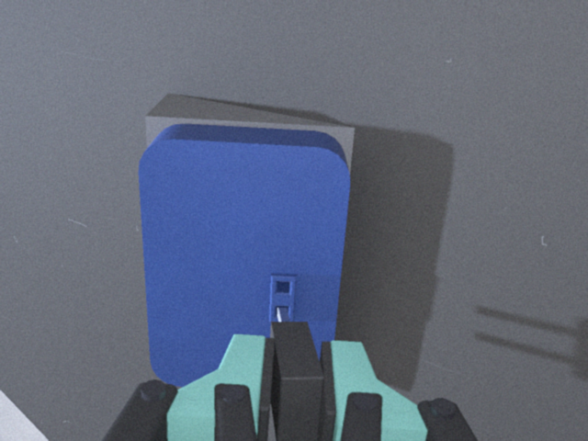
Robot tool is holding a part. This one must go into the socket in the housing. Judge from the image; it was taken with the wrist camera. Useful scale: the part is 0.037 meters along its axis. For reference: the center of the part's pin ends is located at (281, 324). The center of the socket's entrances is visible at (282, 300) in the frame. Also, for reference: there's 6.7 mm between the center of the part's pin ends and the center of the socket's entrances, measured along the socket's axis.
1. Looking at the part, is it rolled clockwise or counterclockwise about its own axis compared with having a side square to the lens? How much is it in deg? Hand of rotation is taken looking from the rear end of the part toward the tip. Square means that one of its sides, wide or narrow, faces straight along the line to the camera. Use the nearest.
Clockwise, 14 degrees

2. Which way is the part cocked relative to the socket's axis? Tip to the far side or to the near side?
Far side

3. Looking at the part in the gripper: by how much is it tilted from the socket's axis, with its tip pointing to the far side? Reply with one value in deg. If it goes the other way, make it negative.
5

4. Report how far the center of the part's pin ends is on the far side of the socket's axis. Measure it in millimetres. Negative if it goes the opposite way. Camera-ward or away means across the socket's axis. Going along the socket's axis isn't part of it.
4

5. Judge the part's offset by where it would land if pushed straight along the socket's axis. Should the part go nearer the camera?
Yes
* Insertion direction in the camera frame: [0.01, -0.42, 0.91]
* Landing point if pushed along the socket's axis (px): (282, 311)
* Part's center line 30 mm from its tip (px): (296, 393)
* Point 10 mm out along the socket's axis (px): (281, 321)
